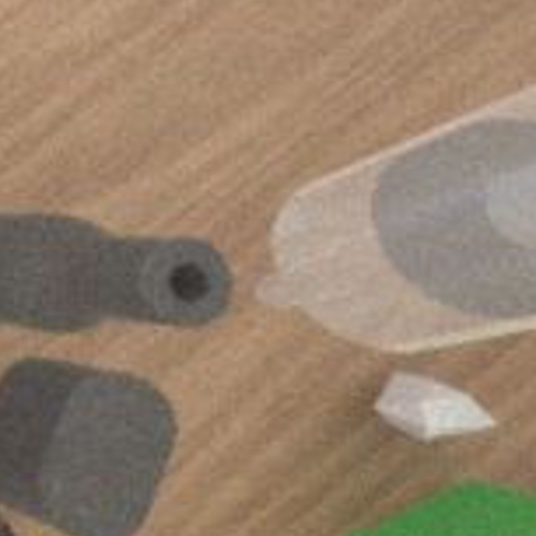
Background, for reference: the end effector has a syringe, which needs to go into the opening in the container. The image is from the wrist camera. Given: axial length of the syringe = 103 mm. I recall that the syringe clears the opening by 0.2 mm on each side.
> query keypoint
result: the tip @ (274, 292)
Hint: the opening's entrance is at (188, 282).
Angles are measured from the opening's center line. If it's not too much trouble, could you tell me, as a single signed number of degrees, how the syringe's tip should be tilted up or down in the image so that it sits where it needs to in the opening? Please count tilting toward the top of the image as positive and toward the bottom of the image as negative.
+14.3°

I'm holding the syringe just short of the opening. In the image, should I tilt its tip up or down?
Up

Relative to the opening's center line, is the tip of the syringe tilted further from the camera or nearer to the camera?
further

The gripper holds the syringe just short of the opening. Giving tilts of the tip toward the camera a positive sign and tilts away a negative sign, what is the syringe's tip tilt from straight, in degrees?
-9.8°

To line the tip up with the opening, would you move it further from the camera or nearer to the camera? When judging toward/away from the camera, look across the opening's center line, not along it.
nearer

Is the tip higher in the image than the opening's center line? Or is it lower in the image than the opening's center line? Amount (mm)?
0.4 mm lower

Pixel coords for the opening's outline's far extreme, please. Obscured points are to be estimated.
(209, 284)

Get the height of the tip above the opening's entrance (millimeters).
10.2

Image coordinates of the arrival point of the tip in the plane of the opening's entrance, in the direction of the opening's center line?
(204, 287)

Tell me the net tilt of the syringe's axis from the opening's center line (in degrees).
17.3
